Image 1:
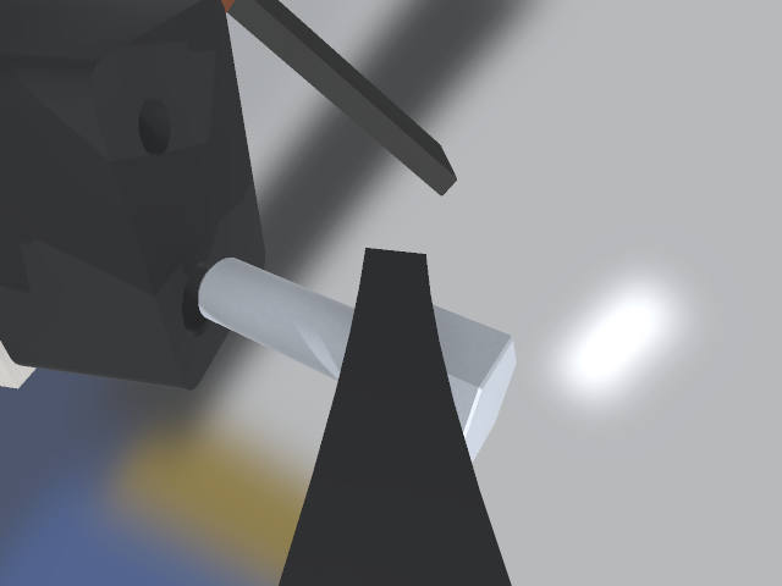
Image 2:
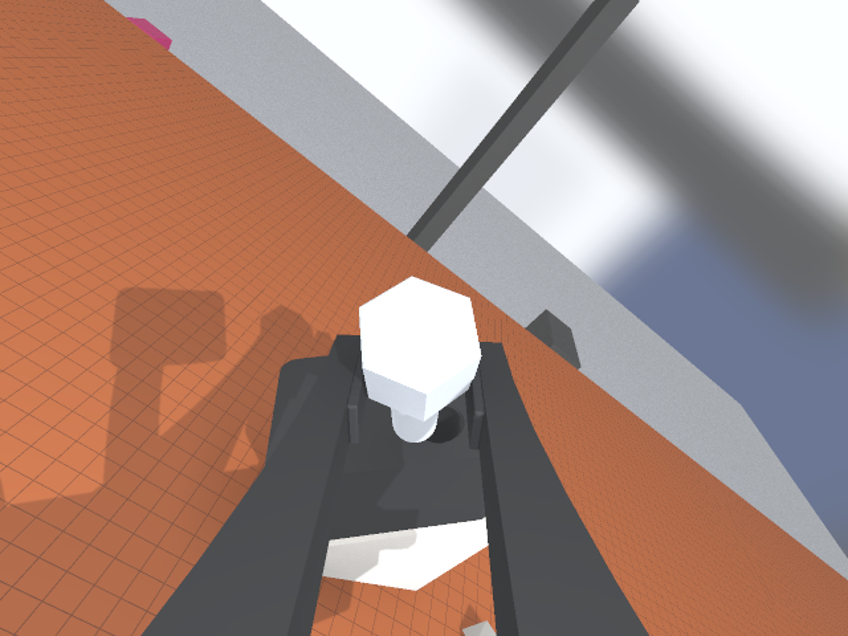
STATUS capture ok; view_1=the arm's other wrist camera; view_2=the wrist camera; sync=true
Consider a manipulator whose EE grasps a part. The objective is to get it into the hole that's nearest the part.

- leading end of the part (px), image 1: (216, 286)
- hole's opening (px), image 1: (201, 299)
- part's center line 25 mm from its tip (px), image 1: (314, 329)
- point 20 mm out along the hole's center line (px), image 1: (286, 309)
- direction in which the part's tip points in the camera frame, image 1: [-0.86, -0.34, 0.37]
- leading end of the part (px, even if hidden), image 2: (414, 422)
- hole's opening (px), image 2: (438, 421)
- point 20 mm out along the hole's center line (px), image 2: (437, 381)
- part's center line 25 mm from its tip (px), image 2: (415, 394)
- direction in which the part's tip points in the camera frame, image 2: [-0.03, 0.49, 0.87]
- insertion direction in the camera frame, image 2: [0.04, 0.75, 0.66]
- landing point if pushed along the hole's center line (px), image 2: (415, 435)
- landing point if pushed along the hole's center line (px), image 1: (184, 282)

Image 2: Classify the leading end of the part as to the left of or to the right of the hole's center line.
left

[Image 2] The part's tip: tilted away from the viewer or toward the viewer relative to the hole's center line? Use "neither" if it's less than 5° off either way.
away

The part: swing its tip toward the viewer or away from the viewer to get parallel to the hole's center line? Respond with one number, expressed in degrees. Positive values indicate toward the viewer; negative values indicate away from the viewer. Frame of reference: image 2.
20

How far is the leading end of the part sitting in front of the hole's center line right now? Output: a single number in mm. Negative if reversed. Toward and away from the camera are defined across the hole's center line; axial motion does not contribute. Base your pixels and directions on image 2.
4.8
